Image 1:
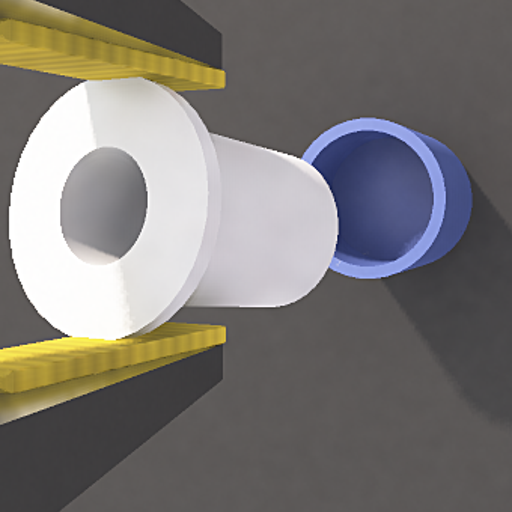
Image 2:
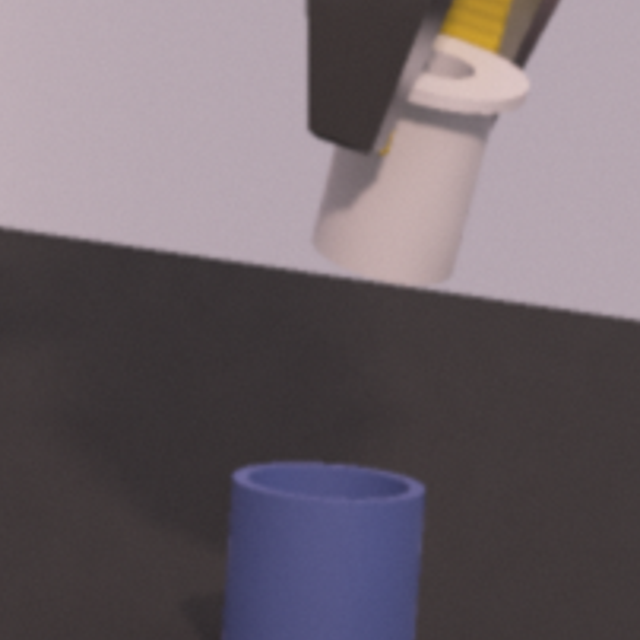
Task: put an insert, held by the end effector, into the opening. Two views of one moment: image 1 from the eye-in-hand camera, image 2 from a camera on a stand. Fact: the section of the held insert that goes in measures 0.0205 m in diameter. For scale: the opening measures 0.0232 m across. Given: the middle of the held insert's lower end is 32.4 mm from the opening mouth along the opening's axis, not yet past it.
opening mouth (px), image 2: (328, 482)
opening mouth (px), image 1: (366, 198)
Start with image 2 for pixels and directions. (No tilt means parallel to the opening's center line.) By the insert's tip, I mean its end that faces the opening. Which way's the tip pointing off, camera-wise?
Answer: Away from the camera.
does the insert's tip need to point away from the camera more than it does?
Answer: no
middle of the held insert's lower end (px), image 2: (382, 255)
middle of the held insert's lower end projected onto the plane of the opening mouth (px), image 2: (365, 481)
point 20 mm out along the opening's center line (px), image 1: (328, 197)
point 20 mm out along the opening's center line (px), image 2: (338, 342)
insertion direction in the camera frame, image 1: [0.20, -0.02, 0.98]
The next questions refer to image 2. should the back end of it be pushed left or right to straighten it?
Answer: left
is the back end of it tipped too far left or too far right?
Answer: right
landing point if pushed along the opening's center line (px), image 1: (346, 225)
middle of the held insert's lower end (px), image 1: (272, 230)
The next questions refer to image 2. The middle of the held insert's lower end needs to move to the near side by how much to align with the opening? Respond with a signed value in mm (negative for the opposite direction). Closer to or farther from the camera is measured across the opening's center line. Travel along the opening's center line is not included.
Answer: 2.6
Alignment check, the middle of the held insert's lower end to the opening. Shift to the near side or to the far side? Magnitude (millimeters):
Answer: 2.6 mm to the near side
